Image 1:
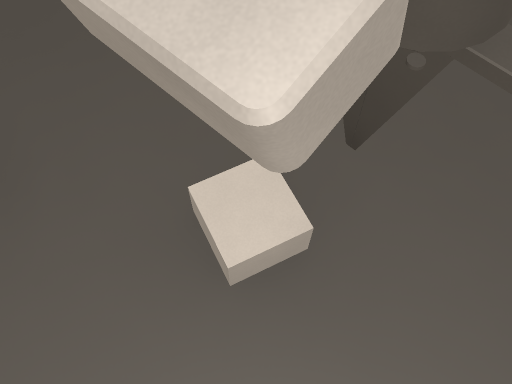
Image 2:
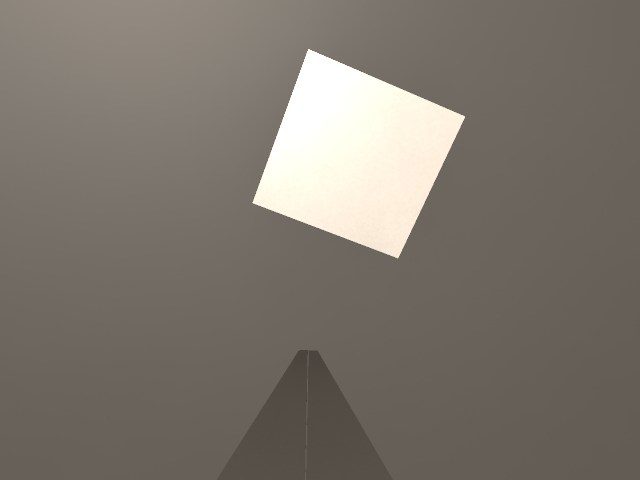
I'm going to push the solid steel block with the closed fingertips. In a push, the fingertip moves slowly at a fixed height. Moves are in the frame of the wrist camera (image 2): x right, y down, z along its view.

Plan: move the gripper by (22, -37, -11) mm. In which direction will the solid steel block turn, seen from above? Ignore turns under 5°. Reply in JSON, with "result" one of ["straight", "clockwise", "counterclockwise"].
{"result": "counterclockwise"}
